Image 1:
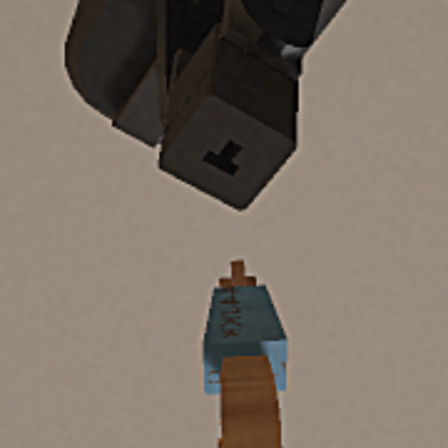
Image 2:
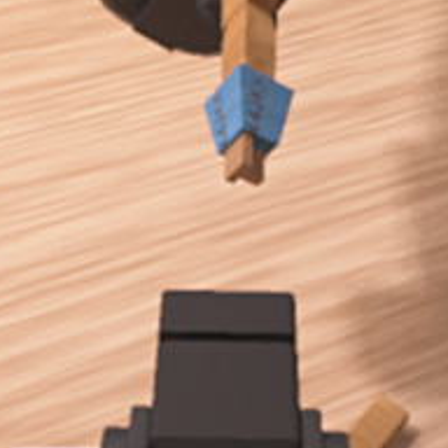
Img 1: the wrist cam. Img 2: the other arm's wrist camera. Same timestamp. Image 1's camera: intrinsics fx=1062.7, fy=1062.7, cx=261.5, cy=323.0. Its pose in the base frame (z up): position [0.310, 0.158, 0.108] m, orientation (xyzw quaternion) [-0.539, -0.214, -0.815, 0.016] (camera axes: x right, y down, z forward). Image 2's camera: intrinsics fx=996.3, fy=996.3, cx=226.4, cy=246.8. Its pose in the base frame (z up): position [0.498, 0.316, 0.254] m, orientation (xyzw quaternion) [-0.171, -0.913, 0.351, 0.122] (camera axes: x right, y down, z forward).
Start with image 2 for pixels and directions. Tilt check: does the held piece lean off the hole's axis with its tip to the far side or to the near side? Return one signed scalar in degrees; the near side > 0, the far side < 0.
-7.6
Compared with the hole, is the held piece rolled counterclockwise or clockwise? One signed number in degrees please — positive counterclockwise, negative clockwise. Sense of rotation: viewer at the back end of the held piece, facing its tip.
32.4
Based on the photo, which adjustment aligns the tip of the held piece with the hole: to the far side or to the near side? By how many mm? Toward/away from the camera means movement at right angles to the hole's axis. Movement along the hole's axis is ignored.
Far side, 2.3 mm
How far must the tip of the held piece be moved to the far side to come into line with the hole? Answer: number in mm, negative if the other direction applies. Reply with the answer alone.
2.3
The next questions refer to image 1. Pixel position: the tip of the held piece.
(237, 272)
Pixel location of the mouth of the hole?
(226, 155)
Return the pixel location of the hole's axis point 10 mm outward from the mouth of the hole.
(222, 194)
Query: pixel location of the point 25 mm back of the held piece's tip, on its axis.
(249, 414)
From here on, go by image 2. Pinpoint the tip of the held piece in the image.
(247, 177)
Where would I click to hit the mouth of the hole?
(227, 334)
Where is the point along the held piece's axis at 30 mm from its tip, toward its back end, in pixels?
(249, 45)
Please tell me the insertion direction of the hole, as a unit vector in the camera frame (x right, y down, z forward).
[-0.02, 0.71, -0.71]
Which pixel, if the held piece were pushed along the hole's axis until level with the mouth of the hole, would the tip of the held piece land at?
(247, 323)
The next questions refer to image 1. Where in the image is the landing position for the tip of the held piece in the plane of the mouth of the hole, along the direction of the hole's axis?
(247, 151)
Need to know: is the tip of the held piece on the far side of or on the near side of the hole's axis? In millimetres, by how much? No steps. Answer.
Near side, 1.2 mm
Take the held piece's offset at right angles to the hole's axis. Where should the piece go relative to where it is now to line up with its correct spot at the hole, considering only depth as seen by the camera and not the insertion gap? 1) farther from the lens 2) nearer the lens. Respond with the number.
1
